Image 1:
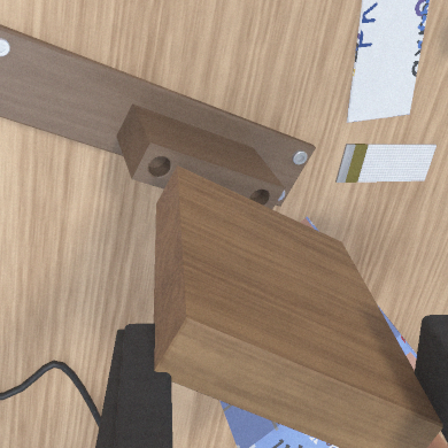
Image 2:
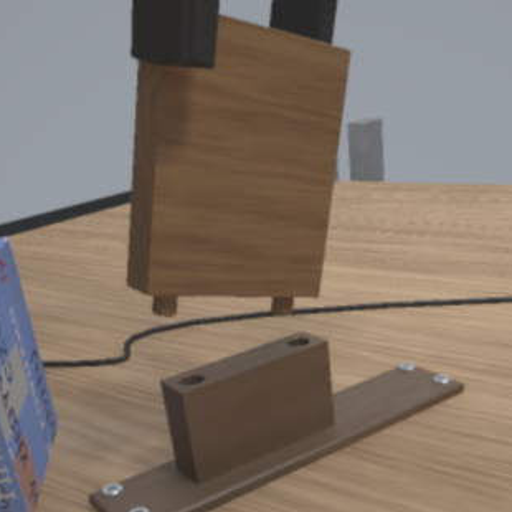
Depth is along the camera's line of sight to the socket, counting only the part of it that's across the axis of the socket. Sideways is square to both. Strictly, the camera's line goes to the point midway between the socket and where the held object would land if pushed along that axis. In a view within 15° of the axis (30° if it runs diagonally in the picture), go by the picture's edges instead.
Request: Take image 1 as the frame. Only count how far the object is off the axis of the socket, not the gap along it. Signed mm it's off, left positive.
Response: -4.7 mm
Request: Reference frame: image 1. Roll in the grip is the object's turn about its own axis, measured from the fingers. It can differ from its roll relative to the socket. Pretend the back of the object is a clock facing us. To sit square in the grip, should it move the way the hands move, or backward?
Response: It should move backward, 28°.
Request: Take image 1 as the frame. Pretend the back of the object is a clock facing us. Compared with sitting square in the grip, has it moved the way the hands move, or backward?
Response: It has moved the way the hands move, 28°.
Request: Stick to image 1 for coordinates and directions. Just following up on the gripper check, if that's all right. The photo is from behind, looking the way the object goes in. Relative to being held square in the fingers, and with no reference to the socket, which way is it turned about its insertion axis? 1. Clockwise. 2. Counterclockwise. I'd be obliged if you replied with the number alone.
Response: 1
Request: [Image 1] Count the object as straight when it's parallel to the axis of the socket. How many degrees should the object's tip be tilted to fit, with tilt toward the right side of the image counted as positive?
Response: -8°
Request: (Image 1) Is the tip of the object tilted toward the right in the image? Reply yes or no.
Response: yes
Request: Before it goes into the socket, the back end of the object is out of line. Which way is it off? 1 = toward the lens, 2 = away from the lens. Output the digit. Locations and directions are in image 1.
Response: 1
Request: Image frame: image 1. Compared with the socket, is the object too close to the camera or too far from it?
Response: Too far
